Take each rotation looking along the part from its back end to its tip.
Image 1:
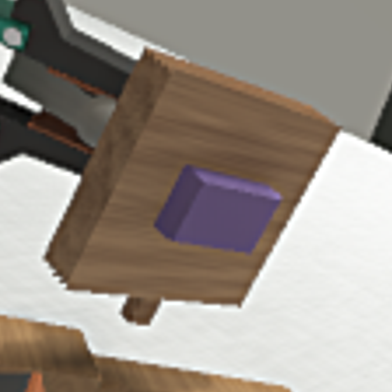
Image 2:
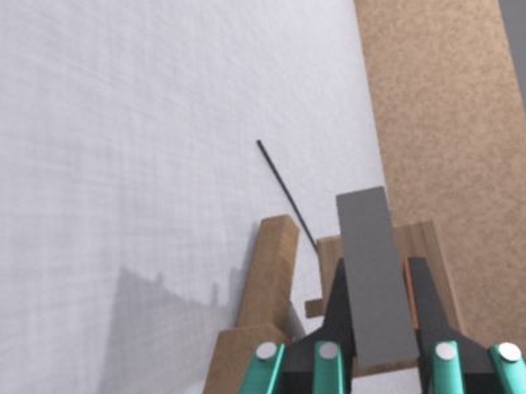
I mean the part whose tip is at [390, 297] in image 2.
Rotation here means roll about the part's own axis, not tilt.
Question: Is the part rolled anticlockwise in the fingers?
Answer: yes
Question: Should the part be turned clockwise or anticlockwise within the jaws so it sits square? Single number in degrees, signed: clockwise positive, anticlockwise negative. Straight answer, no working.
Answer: 9.6
